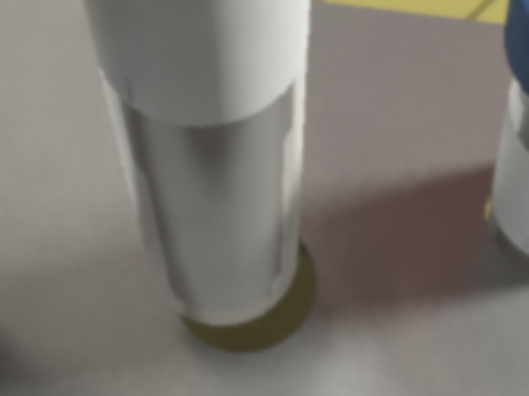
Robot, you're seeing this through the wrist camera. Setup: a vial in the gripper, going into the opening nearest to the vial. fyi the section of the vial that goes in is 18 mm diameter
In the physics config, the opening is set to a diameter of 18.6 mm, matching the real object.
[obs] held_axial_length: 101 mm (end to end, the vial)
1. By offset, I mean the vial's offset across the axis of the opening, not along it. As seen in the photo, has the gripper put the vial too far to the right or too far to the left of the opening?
It has put it too far to the left.
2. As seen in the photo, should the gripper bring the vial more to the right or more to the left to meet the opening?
It should bring it more to the right.
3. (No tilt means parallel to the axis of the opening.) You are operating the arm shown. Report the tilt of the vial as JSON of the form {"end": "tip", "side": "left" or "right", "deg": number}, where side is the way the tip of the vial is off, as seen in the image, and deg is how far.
{"end": "tip", "side": "left", "deg": 5}
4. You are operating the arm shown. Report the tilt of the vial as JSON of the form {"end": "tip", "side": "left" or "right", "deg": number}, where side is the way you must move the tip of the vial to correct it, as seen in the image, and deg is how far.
{"end": "tip", "side": "right", "deg": 5}
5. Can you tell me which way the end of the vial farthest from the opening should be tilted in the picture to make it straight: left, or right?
Left
